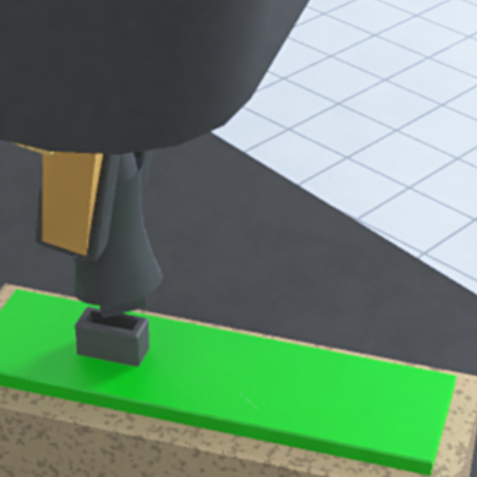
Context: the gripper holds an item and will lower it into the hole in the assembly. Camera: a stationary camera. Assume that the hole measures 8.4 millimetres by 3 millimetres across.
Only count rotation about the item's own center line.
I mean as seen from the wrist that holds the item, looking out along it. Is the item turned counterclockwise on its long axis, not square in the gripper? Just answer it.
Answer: Yes
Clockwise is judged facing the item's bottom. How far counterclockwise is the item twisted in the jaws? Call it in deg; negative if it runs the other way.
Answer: -31.4
